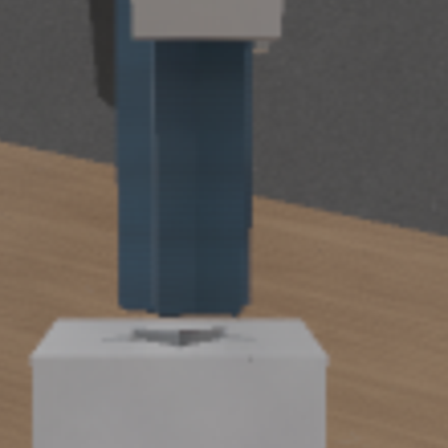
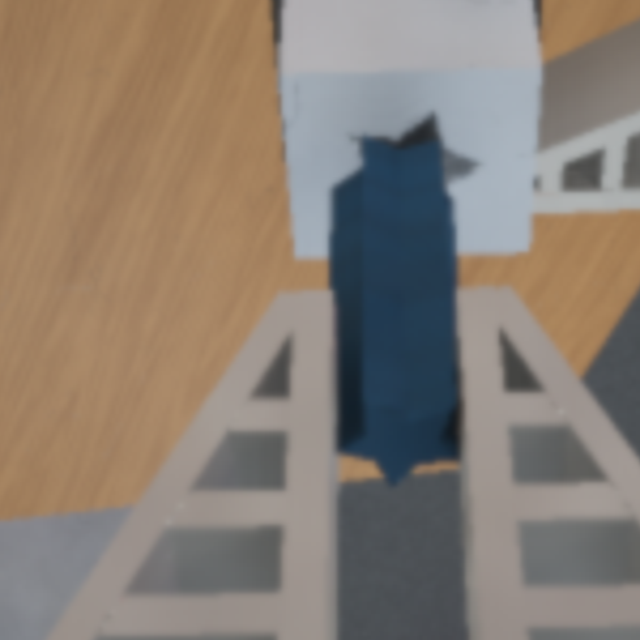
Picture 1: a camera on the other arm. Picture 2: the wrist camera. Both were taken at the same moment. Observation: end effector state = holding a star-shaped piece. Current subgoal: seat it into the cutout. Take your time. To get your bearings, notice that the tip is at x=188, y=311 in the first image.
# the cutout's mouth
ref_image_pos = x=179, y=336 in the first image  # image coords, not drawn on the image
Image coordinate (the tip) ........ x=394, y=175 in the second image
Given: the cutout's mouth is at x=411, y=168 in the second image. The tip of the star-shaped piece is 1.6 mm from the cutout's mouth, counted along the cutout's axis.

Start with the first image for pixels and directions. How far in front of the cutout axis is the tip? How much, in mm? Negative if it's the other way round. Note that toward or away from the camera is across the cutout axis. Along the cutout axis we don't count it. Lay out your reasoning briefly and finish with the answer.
The first image: tip at x=188, y=311, cutout at x=179, y=336
The second image: tip at x=394, y=175, cutout at x=411, y=168
Let g be the gap along the axis, d the offset away from the first image's camera, and s the offset to the right in the first image
s ≈ 0.7 mm
In the first image it looks 1.8 mm out along the axis: 0.99 g + 0.13 d = 1.8
In the second image it looks -1.3 mm across the axis (right is positive): -1.0 d + 0.02 s = -1.3
Solving: g = 1.6 mm, d = 1.3 mm
Final answer: -1.3

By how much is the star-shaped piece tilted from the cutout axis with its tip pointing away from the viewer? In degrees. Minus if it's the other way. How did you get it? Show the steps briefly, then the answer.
If it were straight, the star-shaped piece would be seen about 84° from end-on
It's seen about 84° from end-on
Its back end leans 84 - 84 = 0°
Final answer: 0

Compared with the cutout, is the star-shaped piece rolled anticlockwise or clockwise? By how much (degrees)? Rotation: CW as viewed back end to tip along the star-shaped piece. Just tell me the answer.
Clockwise, 26°

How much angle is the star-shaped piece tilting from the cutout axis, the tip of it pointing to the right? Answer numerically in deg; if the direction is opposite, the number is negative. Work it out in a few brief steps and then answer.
Tip at x=188, y=311
10 mm back along its center line: x=189, y=171
If it were straight, that would be at x=189, y=171
The difference has a component of 0.0 px to the left
At about 14.03 px/mm, that's 0.0 / 14.03 = 0.0 mm
Its back end leans asin(0.0 / 10) = 0° that way
Final answer: 0
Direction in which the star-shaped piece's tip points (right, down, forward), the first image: [0.00, 0.97, 0.23]
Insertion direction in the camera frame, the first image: [0.00, 0.97, 0.23]
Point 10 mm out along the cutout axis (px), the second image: x=414, y=254
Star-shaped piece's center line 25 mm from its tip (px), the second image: x=400, y=416
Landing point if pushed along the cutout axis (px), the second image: x=394, y=162
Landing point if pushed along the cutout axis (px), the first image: x=188, y=333
